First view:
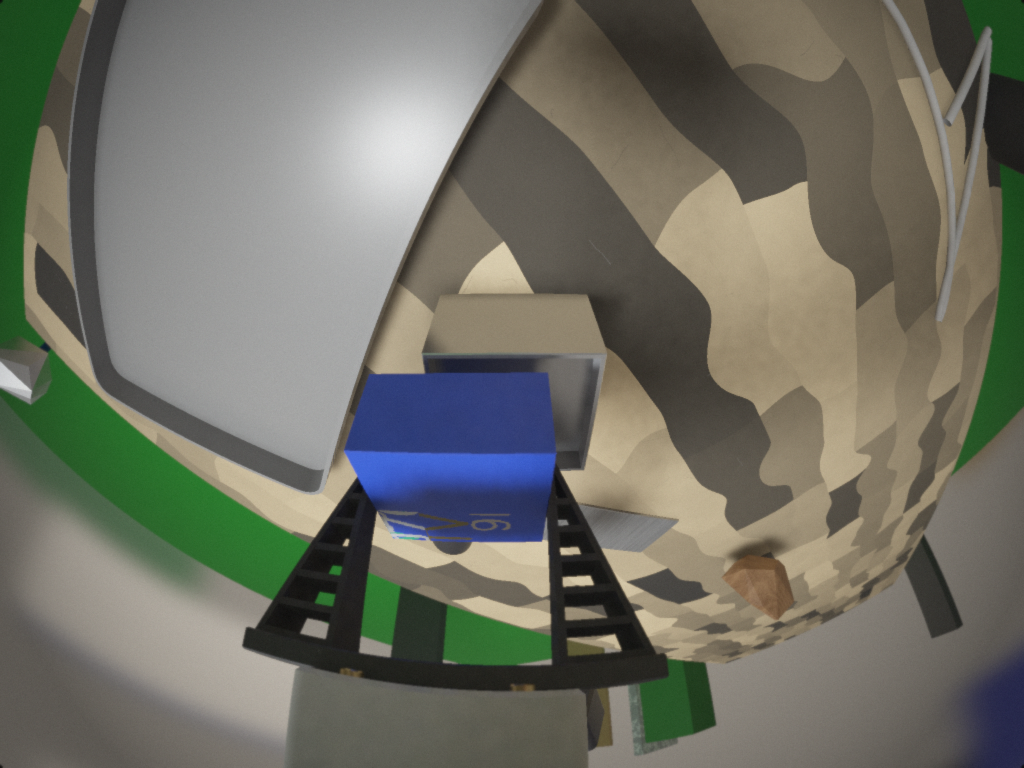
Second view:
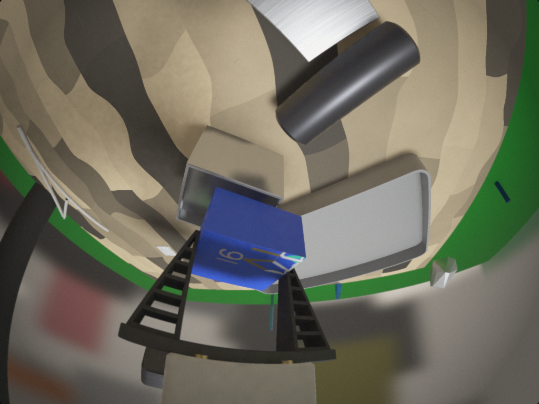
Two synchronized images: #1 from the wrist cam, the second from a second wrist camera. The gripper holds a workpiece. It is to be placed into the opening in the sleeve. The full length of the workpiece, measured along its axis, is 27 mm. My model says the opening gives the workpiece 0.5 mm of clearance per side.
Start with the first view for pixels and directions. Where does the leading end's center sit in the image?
(464, 430)
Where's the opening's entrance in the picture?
(514, 421)
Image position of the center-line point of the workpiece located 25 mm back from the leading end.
(458, 499)
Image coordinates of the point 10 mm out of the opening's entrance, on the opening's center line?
(514, 443)
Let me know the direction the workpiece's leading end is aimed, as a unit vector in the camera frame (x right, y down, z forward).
[-0.01, -0.69, 0.72]
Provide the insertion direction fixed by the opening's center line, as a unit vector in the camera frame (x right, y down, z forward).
[0.00, -0.63, 0.77]
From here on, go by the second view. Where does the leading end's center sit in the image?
(244, 228)
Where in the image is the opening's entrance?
(222, 210)
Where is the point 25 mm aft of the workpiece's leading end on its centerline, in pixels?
(240, 264)
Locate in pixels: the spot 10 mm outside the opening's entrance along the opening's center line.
(219, 224)
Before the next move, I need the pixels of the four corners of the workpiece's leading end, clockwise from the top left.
(216, 186), (301, 216), (264, 256), (197, 236)
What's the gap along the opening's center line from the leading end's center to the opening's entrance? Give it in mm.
6.2 mm
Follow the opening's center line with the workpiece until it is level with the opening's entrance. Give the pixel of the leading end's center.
(245, 219)
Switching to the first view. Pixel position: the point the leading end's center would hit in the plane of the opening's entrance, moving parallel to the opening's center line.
(465, 417)
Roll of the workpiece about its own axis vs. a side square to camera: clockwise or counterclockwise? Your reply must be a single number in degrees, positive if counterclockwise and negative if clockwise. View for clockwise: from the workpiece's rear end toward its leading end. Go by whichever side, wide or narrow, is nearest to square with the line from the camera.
8.5
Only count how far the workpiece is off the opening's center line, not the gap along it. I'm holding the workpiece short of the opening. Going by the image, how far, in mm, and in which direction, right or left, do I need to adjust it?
16.0 mm, right
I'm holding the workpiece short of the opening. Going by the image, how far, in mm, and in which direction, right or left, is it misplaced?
16.0 mm, left
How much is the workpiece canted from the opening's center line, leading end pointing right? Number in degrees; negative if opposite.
-0.8
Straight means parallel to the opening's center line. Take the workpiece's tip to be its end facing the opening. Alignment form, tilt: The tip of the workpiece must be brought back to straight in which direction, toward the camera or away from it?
The tip must be brought back 4.7° away from the camera.
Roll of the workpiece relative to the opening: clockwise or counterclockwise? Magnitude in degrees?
0.0°
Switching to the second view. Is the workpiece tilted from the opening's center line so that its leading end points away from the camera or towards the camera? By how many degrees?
away, 4.7°
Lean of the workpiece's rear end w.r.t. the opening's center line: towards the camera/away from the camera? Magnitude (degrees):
towards, 4.7°
